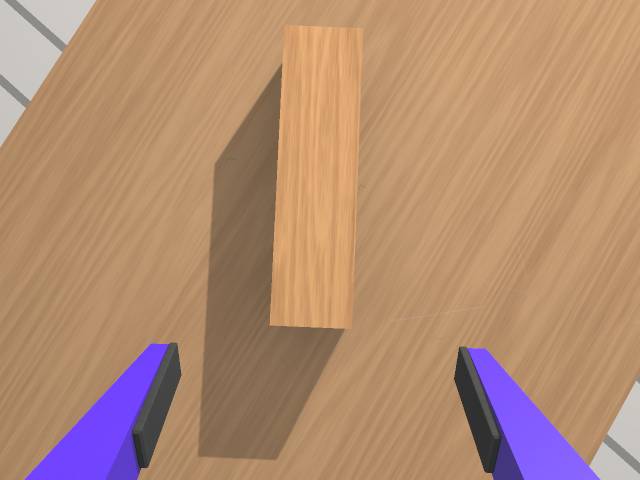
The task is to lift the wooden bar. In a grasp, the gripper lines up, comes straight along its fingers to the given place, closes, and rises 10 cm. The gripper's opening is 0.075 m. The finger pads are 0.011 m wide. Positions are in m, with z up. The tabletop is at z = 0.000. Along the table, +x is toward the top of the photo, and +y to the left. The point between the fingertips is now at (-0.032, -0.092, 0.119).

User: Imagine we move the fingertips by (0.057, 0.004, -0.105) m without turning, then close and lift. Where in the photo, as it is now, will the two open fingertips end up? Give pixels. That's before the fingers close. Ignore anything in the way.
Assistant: (230, 202) and (387, 205)

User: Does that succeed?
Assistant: Yes.

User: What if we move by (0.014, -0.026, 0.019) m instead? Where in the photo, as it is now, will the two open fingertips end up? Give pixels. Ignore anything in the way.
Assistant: (269, 309) and (585, 313)

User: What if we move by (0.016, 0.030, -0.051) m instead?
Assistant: (135, 293) and (338, 296)

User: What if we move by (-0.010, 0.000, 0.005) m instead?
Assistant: (175, 399) and (462, 403)

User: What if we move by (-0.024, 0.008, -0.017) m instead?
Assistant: (167, 429) and (416, 432)

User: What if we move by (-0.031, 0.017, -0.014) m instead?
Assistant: (131, 457) and (387, 461)

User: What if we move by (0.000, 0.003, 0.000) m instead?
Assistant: (169, 358) and (445, 362)

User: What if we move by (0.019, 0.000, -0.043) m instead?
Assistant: (212, 285) and (423, 288)
